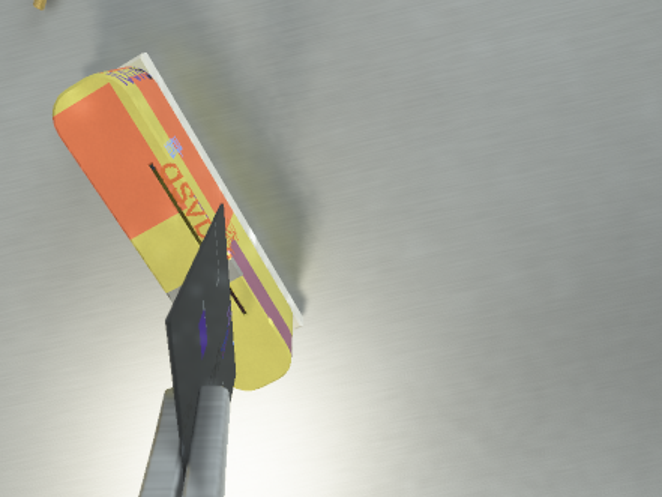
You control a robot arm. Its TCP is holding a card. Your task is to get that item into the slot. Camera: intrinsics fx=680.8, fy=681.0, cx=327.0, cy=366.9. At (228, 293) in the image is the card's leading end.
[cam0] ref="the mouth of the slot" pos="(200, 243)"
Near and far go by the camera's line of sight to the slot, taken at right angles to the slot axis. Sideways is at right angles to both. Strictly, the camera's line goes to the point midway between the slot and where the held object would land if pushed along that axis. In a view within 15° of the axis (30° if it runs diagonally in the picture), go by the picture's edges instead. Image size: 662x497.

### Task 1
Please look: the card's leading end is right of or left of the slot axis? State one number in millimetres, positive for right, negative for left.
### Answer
13
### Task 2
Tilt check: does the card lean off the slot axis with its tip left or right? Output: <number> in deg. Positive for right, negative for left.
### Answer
0
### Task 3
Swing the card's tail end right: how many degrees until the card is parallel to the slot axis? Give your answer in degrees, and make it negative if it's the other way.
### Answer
0
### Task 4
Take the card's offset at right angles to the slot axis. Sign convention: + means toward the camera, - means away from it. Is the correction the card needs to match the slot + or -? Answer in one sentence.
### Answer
The correction is +.
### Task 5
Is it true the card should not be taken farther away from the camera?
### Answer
Yes
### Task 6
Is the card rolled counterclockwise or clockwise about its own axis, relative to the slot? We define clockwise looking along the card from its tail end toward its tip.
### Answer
Clockwise
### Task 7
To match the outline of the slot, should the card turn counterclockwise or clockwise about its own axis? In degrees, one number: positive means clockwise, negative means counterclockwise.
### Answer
-28
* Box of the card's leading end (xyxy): [221, 207, 235, 370]
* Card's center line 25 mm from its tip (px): (219, 326)
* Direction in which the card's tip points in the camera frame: [-0.03, -0.45, 0.89]
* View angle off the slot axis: 18 degrees
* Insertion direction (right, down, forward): [-0.03, -0.45, 0.89]
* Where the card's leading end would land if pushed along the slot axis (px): (233, 276)
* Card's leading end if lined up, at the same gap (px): (192, 259)
